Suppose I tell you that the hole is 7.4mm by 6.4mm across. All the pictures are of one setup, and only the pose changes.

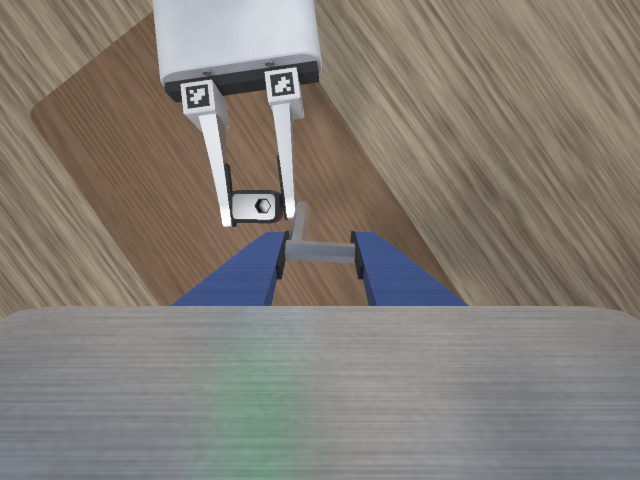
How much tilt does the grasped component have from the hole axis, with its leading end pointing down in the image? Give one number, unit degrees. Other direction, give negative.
-14.9
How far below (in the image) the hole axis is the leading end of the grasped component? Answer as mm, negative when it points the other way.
1
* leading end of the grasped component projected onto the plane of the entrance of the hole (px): (305, 207)

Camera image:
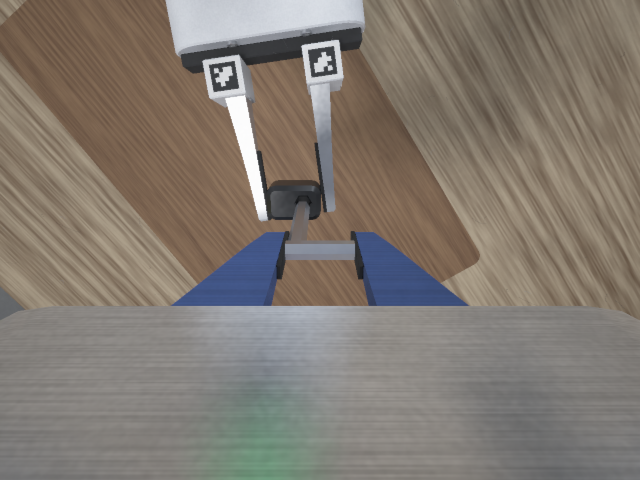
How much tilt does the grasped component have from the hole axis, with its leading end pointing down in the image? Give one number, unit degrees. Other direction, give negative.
0.0
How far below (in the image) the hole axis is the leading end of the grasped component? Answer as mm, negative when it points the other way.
0
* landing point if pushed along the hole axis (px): (303, 203)

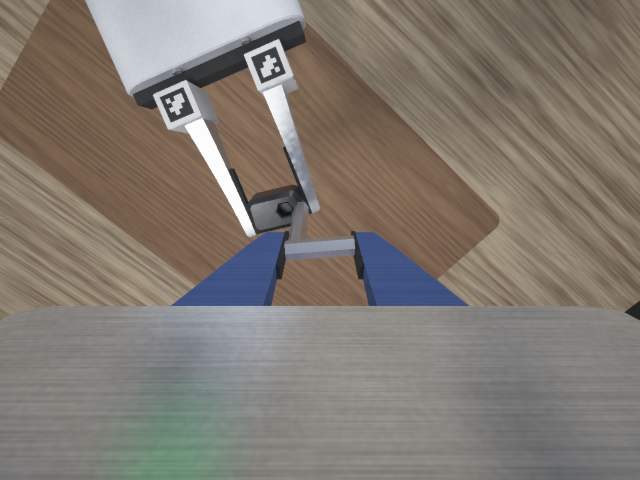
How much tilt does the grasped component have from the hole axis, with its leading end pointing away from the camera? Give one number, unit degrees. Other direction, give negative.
0.5
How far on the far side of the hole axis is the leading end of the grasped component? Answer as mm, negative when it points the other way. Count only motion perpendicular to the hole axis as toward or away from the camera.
-4
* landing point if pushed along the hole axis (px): (301, 206)

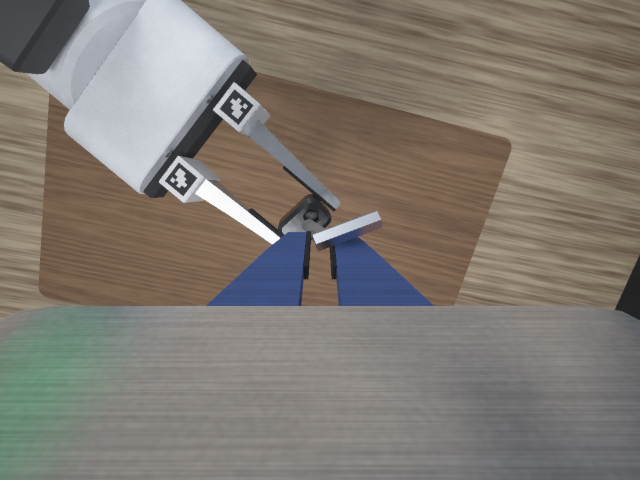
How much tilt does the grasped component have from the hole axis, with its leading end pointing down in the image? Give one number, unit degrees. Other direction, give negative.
7.2
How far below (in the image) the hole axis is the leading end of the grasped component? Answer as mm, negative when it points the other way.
1
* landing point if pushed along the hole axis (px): (307, 220)

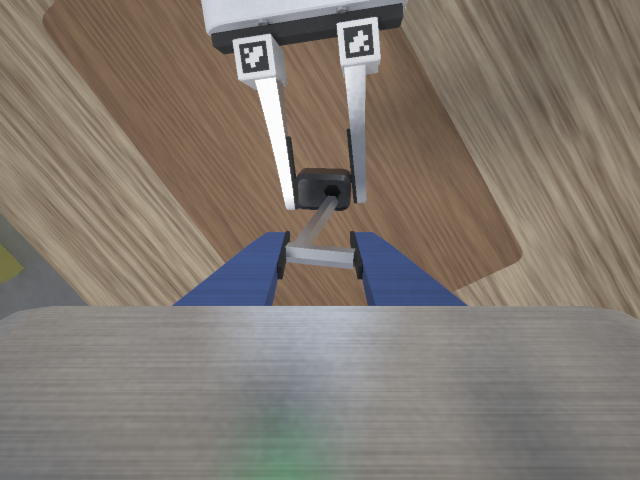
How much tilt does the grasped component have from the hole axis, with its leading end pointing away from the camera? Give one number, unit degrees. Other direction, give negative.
-4.4
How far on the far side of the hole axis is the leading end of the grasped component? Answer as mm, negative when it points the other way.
4
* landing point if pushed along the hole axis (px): (331, 201)

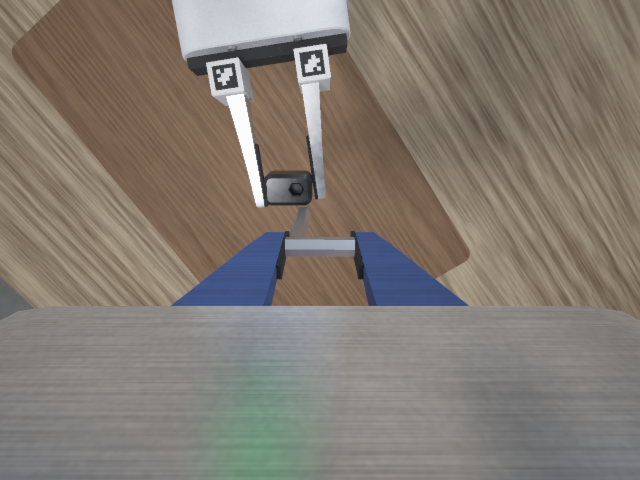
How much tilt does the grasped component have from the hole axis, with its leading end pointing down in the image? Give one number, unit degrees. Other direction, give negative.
2.1
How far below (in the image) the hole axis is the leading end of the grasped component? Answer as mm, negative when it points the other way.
6
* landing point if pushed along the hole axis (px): (305, 200)

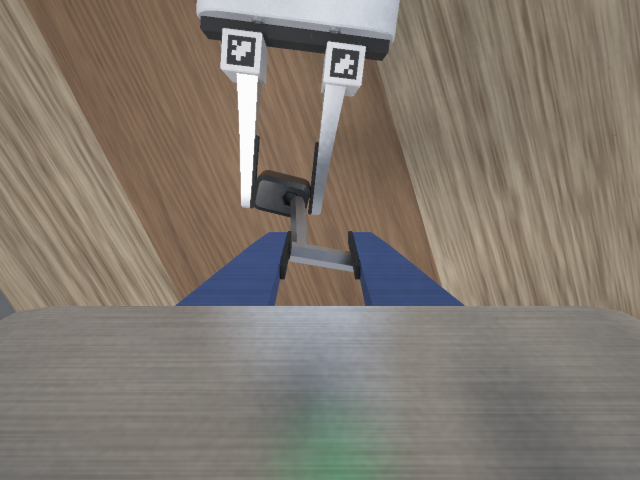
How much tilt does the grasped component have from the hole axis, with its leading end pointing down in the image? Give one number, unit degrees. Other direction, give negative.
-3.6
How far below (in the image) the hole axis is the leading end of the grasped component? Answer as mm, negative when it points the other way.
1
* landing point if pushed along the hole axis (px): (297, 201)

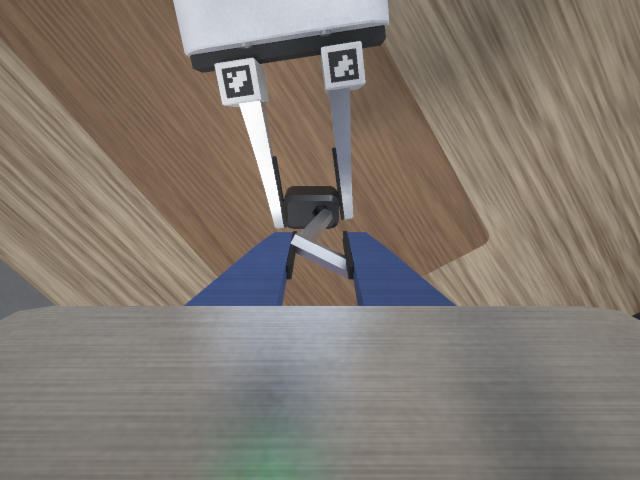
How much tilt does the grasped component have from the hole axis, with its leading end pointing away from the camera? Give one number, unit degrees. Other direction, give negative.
12.1
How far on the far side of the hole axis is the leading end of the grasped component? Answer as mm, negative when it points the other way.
1
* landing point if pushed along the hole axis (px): (326, 214)
